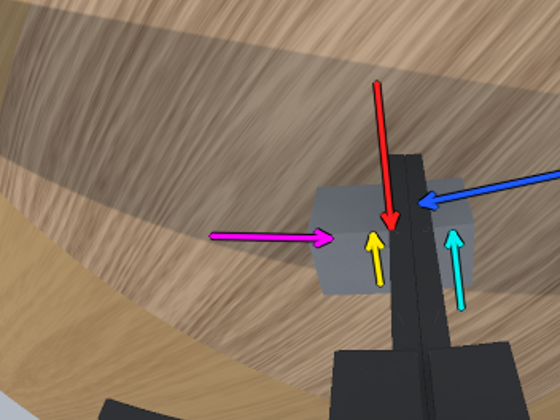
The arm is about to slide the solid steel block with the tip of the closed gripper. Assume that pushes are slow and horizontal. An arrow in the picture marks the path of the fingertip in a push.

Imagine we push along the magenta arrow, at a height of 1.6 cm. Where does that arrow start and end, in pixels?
From (212, 236) to (329, 238)

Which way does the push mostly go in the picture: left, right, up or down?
right

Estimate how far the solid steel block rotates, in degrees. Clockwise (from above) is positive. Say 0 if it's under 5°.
0
